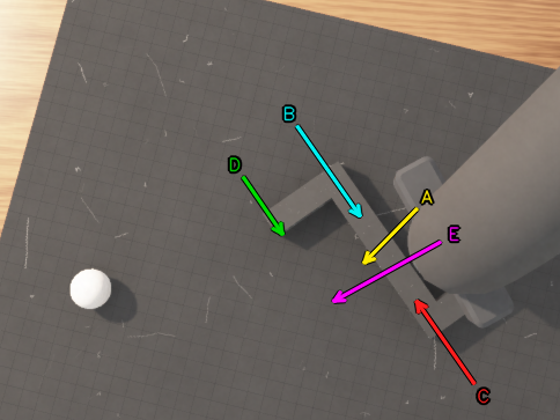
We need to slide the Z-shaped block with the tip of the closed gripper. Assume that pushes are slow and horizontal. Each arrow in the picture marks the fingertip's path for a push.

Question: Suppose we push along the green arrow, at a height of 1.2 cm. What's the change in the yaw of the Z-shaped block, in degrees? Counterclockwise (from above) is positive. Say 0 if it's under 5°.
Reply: 8
